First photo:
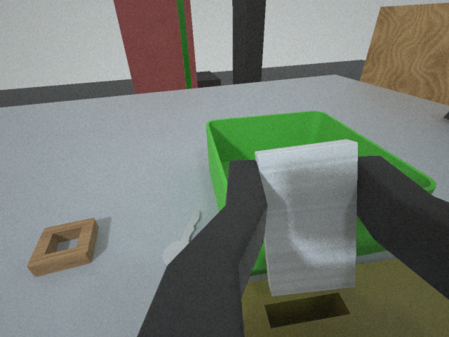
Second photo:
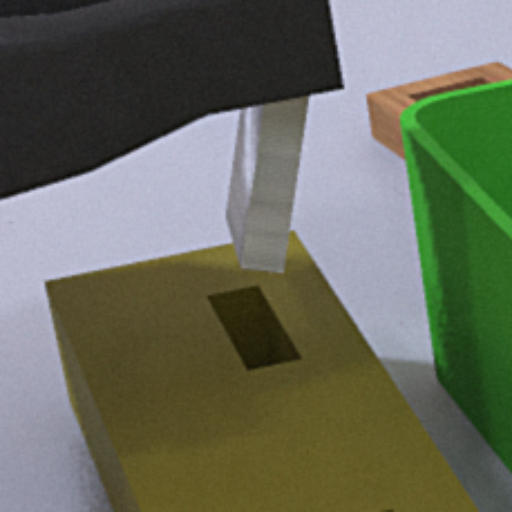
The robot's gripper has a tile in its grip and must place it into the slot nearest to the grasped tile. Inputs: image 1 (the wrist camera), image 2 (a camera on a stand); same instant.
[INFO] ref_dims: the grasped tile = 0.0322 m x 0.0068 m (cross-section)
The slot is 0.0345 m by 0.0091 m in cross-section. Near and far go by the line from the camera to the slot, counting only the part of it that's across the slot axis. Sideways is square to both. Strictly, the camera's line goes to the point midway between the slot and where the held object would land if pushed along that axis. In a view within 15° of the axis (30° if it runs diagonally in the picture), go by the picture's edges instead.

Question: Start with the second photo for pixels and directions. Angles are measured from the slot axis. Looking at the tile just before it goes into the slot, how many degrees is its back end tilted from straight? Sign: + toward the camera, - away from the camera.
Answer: -7°
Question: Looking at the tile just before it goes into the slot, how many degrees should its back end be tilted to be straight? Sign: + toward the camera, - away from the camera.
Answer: +7°
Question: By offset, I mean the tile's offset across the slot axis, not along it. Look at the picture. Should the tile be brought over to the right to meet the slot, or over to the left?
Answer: left
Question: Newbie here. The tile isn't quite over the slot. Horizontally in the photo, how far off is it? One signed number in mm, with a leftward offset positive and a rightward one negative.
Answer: -2 mm
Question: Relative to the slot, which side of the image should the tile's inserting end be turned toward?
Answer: Right
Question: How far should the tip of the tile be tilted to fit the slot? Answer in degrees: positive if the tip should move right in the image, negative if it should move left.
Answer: +17°
